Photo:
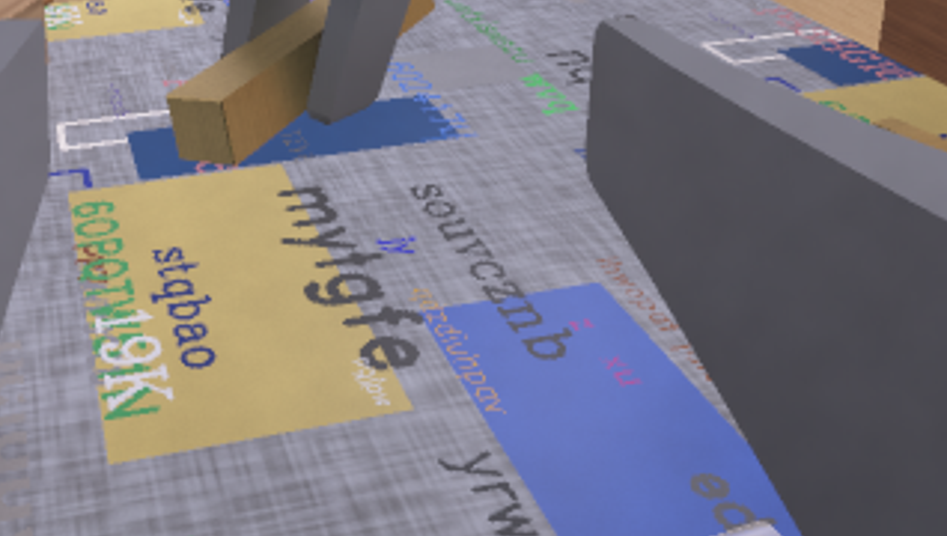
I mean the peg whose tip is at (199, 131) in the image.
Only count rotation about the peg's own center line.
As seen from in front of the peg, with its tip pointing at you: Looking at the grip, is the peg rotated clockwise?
No
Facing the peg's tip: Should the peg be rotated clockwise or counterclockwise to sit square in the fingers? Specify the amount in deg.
Clockwise, 19°
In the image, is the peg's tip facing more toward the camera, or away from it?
Toward
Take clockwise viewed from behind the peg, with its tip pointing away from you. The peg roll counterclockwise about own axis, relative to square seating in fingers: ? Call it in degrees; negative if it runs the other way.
-19
